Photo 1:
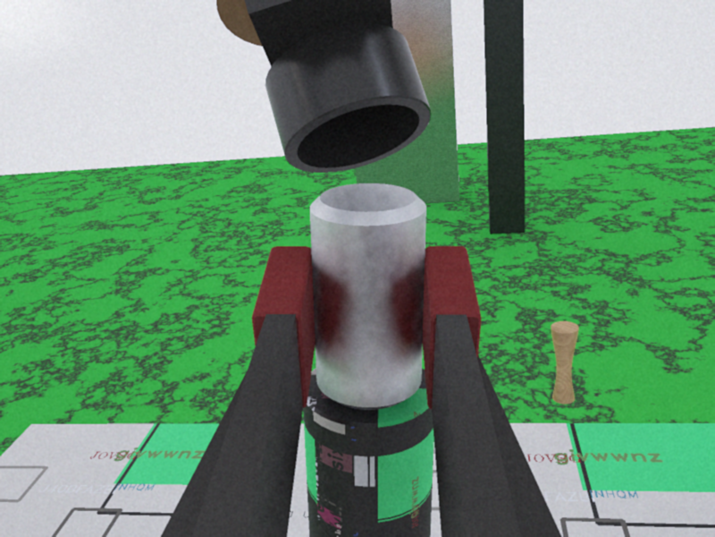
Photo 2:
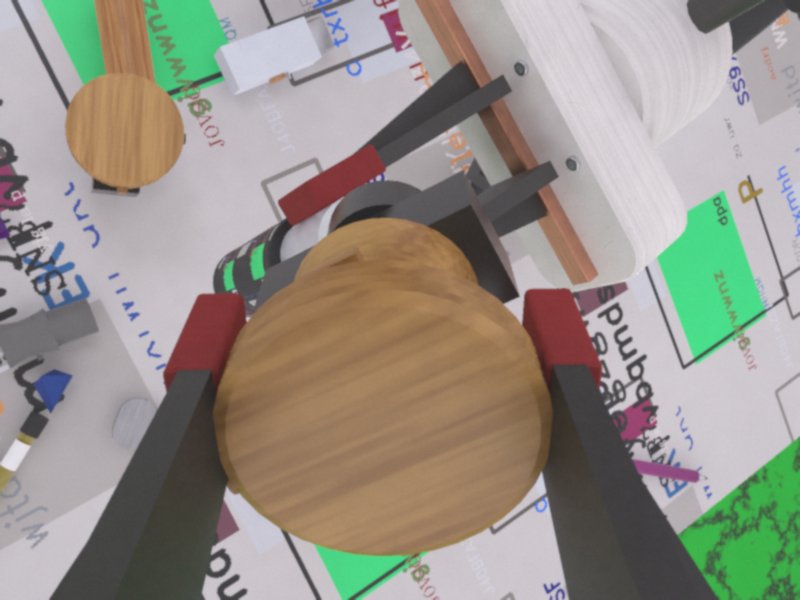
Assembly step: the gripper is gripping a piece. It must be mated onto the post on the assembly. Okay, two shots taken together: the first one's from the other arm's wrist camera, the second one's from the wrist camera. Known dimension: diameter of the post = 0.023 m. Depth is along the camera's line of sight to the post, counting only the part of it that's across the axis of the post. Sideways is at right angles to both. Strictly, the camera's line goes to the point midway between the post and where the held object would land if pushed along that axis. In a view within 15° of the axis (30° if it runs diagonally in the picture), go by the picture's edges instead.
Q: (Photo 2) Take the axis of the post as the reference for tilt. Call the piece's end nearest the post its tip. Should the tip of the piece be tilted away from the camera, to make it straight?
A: No
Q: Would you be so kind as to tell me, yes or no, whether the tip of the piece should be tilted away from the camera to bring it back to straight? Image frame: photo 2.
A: No
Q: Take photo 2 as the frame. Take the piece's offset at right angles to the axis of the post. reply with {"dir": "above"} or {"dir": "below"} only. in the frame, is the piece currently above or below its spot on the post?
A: {"dir": "below"}
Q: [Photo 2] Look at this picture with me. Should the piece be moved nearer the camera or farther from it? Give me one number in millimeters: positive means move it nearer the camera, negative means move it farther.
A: +1.4 mm
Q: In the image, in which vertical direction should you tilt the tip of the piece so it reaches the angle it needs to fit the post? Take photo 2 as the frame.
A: Down
